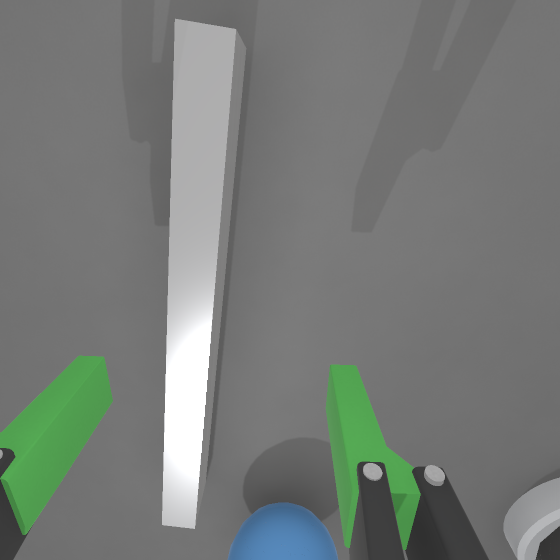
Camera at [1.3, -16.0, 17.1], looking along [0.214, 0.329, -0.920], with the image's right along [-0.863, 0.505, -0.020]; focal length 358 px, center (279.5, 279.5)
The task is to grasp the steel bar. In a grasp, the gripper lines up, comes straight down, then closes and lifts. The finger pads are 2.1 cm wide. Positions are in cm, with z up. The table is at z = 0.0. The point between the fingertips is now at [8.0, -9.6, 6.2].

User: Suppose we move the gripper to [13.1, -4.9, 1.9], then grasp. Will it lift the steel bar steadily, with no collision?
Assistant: No
